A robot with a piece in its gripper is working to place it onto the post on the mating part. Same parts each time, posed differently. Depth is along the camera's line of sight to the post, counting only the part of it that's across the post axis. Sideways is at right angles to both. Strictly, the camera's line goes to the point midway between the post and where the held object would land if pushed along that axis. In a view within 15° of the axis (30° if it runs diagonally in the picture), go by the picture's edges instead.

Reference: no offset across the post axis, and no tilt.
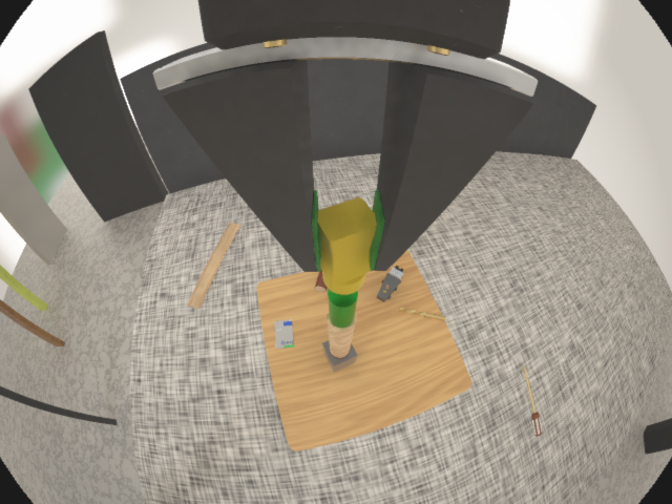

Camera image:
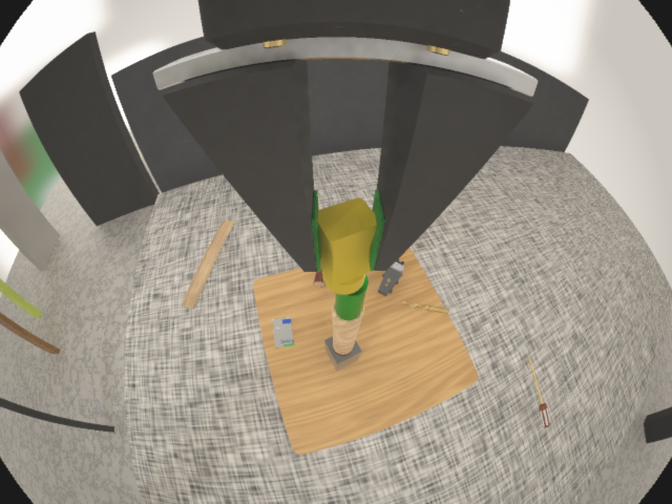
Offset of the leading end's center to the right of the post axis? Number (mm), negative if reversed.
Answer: -4.9
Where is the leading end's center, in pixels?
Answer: (343, 276)

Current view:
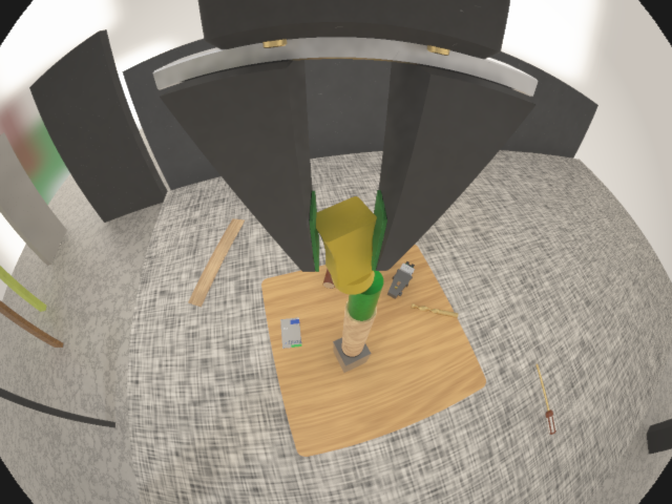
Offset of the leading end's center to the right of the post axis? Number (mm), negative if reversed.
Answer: -8.2
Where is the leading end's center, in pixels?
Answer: (353, 276)

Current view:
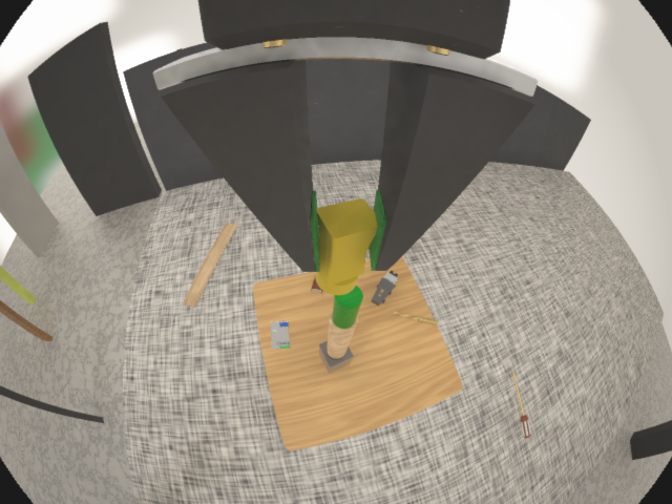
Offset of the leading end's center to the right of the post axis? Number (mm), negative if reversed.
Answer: -9.2
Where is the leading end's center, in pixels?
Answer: (336, 277)

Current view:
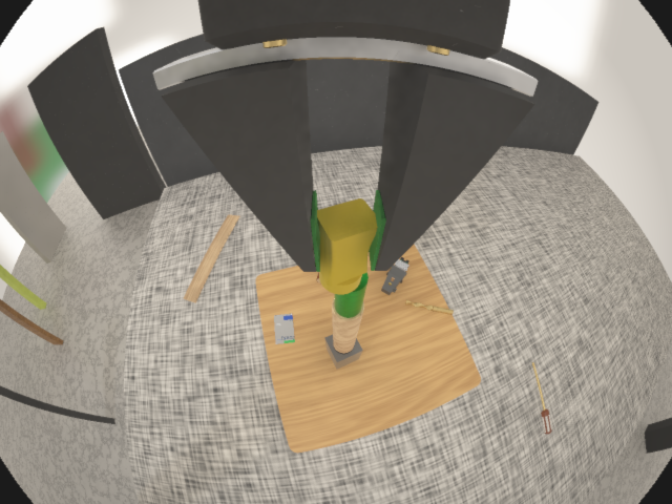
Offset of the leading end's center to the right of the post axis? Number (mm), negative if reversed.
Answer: -6.4
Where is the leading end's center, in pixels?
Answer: (339, 275)

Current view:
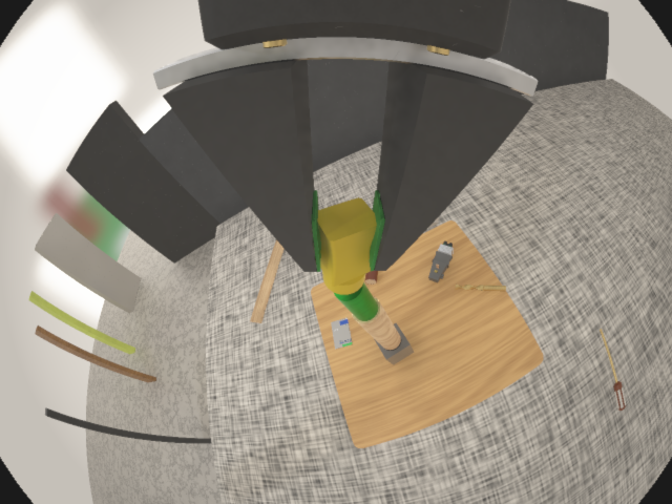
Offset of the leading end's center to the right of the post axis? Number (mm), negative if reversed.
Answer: 1.9
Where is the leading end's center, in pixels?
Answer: (343, 276)

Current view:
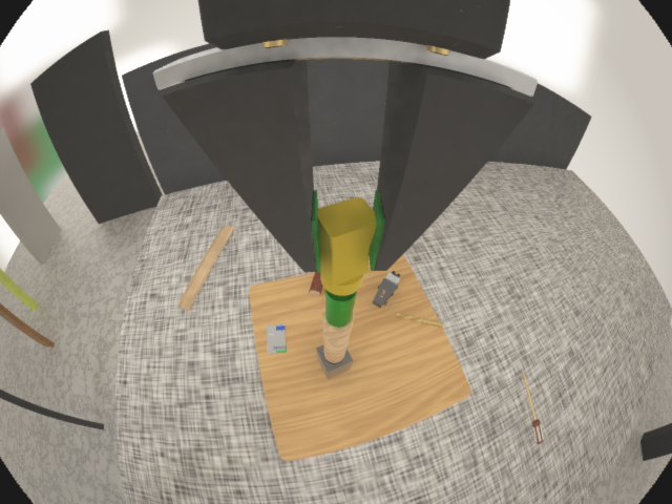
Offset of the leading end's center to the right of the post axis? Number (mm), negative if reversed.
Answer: -0.3
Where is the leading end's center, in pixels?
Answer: (341, 277)

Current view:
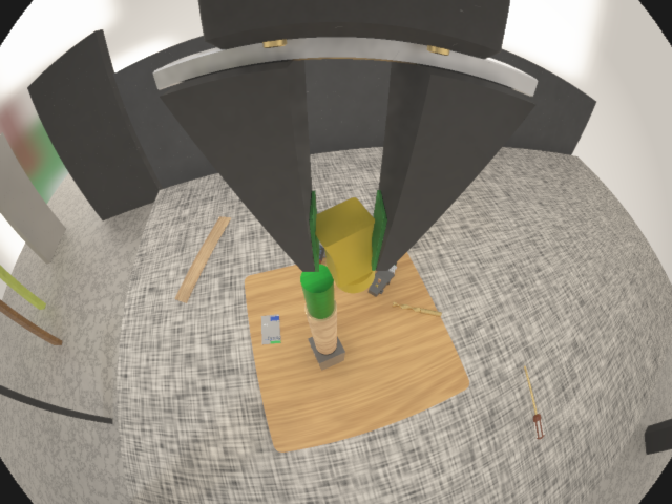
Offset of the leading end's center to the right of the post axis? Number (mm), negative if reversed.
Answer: 20.8
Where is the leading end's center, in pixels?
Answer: (354, 274)
